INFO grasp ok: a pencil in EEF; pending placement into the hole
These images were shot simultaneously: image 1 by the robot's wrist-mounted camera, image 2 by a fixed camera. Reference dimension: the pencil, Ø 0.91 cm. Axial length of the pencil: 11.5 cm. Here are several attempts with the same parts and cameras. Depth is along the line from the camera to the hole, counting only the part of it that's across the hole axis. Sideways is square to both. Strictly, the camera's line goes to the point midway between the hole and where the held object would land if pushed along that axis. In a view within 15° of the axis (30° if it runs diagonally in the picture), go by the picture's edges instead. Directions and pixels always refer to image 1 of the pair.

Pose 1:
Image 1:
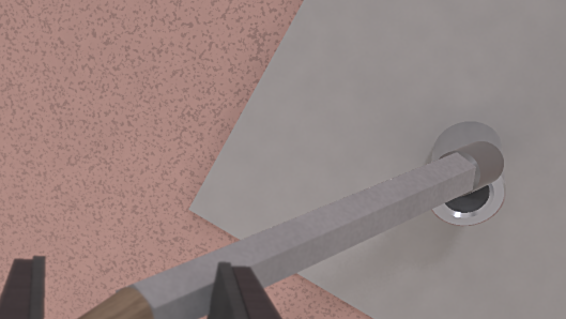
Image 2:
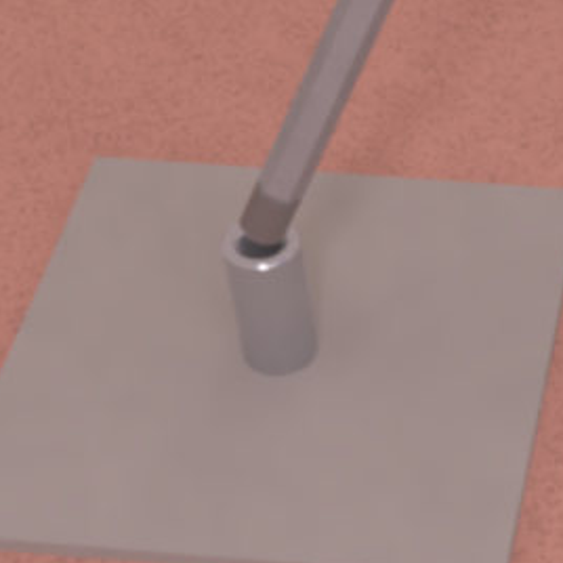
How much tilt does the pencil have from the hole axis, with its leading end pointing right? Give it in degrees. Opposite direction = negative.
26.1
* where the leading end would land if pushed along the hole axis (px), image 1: (482, 142)

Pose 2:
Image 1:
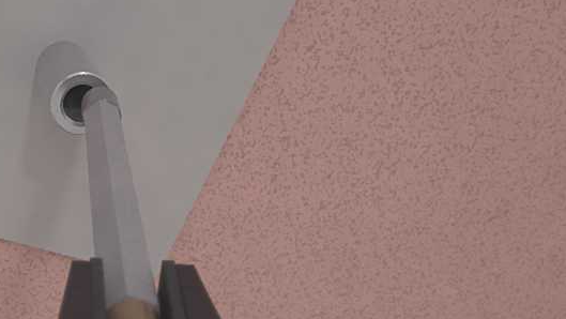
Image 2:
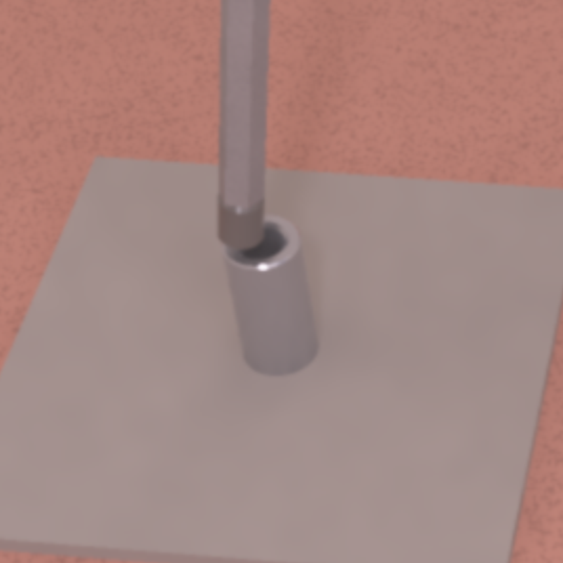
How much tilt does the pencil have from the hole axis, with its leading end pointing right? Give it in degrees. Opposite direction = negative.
7.2
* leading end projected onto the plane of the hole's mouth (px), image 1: (97, 100)
